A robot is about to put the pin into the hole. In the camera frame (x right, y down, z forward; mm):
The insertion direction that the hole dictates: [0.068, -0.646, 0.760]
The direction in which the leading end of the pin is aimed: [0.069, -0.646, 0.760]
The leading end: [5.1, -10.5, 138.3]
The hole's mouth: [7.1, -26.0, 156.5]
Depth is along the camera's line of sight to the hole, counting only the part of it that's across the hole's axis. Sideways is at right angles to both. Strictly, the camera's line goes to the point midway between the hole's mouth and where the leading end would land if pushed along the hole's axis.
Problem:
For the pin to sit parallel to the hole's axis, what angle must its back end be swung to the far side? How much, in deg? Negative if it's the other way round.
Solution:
0
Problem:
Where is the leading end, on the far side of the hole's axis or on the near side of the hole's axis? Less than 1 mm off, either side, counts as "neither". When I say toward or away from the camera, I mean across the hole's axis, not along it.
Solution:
neither
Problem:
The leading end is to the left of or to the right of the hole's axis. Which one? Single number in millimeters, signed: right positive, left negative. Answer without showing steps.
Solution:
-0.3
